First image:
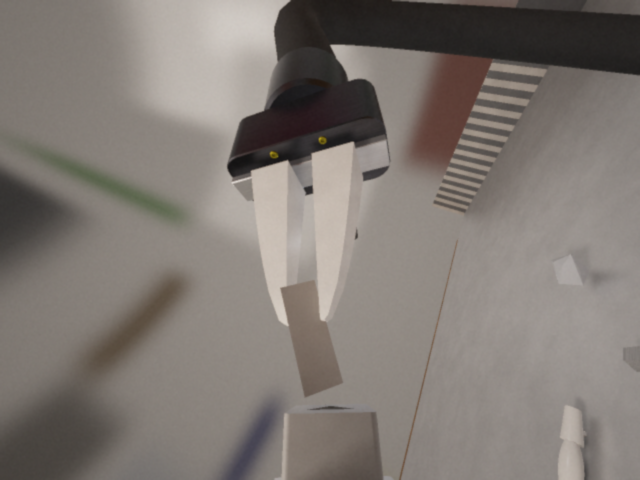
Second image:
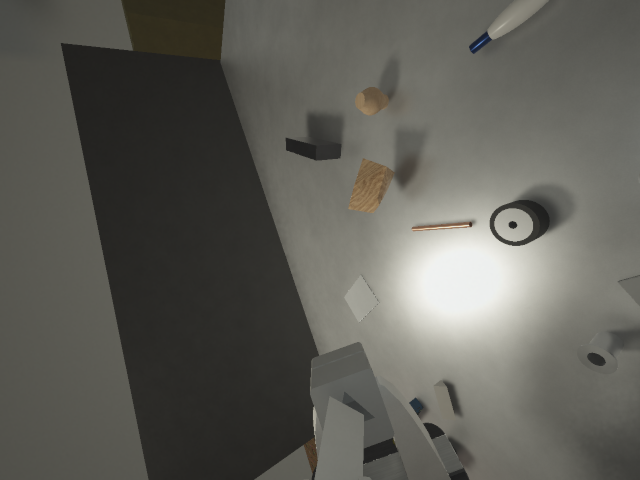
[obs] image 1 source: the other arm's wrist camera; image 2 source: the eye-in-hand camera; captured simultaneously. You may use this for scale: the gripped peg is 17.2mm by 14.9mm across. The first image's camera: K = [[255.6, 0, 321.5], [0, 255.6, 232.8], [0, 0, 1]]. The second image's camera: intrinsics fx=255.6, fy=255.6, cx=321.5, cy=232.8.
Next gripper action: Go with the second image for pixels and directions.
Tilt the gripped peg's tail end 13° to the right and 11° toward the viewer, pivoting on its tip. Turn it 15° clockwise, as seen from its tail end. Move the gripped peg 5 mm to the right and 5 mm away from the viewer. Then slide it straight in.

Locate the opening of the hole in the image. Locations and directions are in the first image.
[330, 408]

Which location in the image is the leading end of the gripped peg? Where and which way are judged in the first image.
[321, 388]

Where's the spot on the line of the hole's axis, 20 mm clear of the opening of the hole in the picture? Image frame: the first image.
[328, 352]

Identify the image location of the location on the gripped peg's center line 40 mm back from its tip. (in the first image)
[299, 297]

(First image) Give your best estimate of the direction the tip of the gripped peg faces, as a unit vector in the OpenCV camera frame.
[0.28, 0.89, -0.36]

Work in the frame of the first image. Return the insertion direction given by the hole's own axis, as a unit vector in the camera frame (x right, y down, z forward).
[0.02, 0.87, -0.50]

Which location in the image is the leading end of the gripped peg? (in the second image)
[341, 413]

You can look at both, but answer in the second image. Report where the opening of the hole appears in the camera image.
[352, 413]

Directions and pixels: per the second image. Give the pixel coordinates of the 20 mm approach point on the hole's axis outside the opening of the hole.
[358, 448]

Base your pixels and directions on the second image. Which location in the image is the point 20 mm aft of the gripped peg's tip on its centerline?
[336, 459]

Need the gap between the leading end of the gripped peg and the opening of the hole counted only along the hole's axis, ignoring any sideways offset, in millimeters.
6 mm

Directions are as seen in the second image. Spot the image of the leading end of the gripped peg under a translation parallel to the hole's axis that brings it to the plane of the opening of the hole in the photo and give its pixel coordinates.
[340, 403]

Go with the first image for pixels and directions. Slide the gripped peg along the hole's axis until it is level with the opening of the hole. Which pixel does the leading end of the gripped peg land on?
[322, 406]
